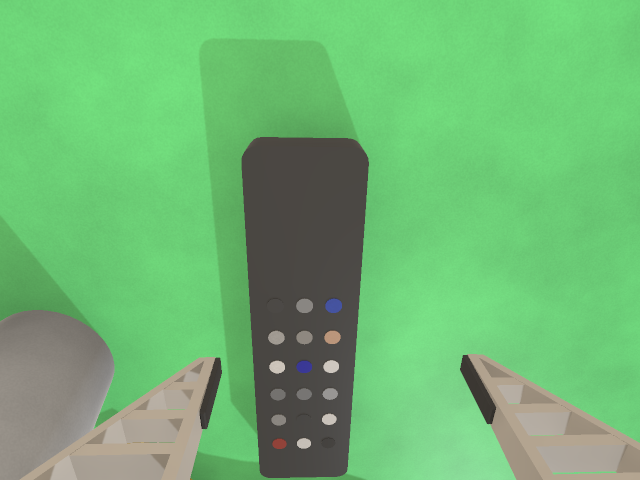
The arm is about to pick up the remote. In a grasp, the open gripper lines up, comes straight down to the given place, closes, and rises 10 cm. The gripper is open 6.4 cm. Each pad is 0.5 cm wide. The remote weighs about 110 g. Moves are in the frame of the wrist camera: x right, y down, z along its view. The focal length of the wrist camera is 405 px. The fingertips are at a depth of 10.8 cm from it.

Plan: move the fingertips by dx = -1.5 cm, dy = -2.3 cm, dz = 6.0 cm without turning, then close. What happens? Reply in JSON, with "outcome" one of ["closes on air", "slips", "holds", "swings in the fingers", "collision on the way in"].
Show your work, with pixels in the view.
Open fingertips: (220, 263) and (374, 263)
Their height above the table: 1.0 cm
Way in: clear.
The fingers overlap it by 0.8 cm from their tips.
Width at the pads: 4.4 cm
Once gripped, the pads press on it head-on.
Weight: about 110 g
Center of mass: (304, 331), 3.5 cm horizontally from the middle of where it's gripped
The pads can hold that.
Answer: {"outcome": "holds"}

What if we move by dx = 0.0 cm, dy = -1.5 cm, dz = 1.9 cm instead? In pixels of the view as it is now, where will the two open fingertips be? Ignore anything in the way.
(236, 298) and (440, 297)

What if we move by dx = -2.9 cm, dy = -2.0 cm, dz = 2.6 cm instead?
(153, 278) and (348, 277)

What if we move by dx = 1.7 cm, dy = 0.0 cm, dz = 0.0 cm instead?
(287, 364) and (525, 362)

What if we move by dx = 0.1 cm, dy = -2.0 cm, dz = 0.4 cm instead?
(228, 288) and (460, 286)
